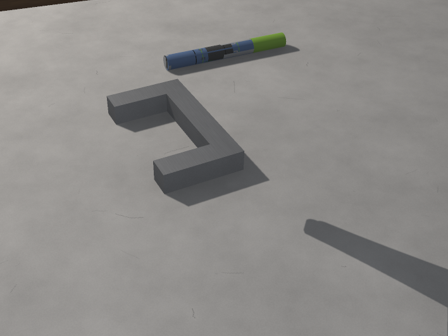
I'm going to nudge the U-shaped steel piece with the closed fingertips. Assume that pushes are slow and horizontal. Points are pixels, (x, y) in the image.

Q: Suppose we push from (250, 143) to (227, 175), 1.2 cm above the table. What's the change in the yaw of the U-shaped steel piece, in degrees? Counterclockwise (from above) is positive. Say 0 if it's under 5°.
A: -11
